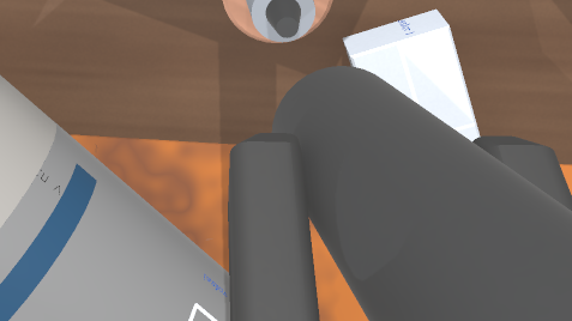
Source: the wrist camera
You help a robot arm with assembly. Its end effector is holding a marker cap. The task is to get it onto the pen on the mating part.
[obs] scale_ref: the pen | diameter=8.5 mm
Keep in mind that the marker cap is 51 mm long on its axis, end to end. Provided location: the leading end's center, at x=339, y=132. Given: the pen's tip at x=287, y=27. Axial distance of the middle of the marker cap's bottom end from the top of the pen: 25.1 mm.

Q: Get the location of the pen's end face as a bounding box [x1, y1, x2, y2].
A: [276, 17, 298, 37]
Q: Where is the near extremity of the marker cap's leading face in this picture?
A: x=319, y=68
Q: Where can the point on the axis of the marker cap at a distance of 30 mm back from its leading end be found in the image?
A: x=479, y=284
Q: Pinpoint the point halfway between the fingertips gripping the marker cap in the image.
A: x=380, y=163
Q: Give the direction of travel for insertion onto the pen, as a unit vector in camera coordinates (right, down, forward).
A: [0.05, -0.31, 0.95]
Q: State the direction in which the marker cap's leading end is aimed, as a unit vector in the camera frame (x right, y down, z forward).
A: [-0.04, -0.11, 0.99]
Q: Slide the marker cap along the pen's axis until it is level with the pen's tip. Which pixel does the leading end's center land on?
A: x=307, y=31
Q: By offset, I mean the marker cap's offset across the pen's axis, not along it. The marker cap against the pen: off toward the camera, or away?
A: away
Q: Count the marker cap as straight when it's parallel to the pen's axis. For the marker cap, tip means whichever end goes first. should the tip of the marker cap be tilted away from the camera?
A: no
